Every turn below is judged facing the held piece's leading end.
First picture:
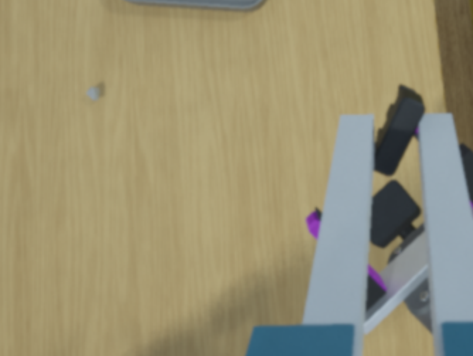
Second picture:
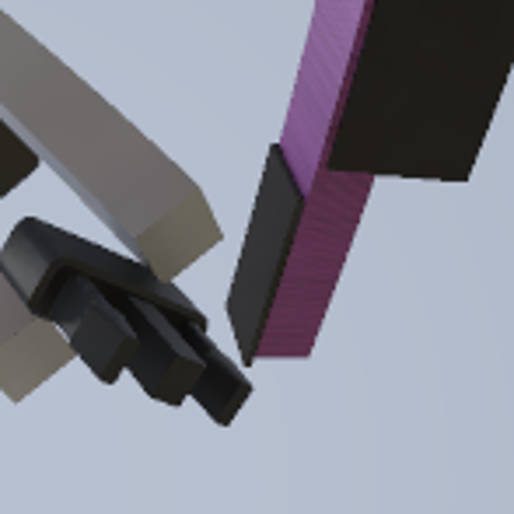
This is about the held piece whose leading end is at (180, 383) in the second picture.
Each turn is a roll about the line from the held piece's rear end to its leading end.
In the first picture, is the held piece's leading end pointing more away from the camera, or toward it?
away
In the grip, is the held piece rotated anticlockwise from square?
yes
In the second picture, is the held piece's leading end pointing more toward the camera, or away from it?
toward
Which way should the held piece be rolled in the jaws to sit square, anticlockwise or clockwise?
clockwise
